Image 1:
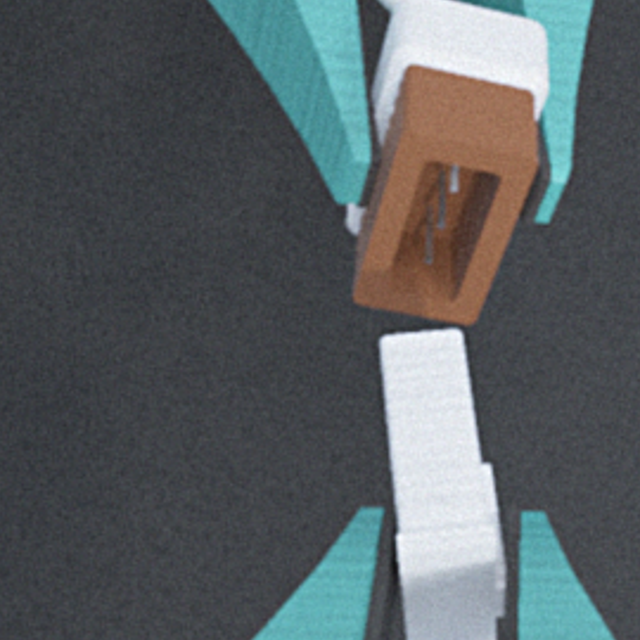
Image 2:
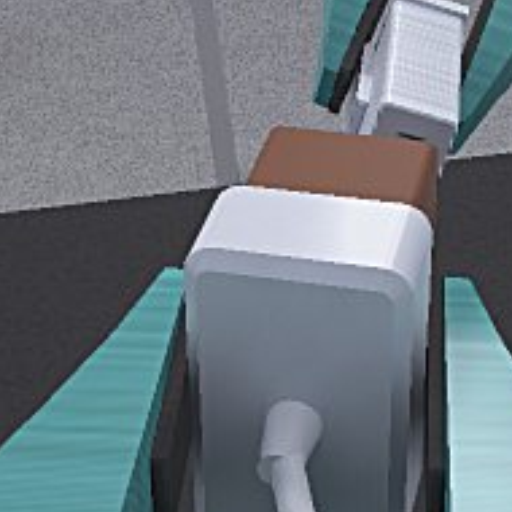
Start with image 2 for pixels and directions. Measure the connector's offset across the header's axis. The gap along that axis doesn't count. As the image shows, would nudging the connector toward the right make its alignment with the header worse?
Yes
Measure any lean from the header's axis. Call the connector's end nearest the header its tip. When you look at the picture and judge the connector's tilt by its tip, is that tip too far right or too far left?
The tip is too far right.
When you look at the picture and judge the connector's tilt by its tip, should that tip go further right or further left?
The tip should go further left.
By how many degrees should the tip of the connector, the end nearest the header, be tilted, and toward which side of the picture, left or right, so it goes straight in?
6.8° to the left
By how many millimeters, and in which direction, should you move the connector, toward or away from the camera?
4.4 mm toward the camera
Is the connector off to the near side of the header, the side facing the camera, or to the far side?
far
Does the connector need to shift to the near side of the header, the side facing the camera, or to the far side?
near
